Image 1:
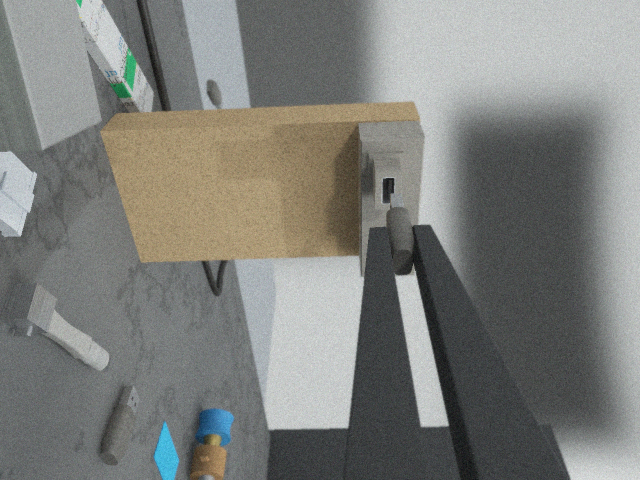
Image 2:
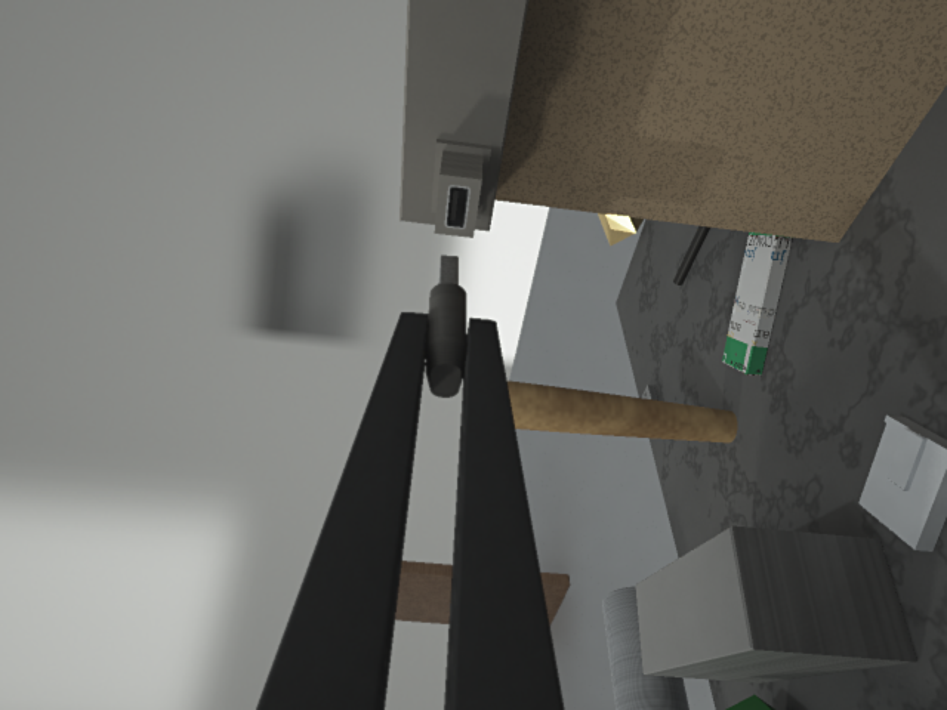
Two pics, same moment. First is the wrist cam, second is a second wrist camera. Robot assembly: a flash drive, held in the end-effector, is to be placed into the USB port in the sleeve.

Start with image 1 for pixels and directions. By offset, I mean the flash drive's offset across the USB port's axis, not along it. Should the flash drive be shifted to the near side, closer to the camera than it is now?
No
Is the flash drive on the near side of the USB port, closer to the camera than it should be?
Yes
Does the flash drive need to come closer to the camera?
No.
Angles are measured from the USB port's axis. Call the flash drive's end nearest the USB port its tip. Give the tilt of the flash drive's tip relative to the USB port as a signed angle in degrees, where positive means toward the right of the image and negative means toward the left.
+2.4°
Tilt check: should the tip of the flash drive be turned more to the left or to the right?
left
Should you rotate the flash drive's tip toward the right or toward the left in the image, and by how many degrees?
Toward the left, 2.4°
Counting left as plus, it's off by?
-1.7 mm
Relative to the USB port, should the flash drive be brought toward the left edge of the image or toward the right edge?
It should be brought toward the left edge.
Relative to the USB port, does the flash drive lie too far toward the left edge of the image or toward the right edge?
It lies too far toward the right edge.
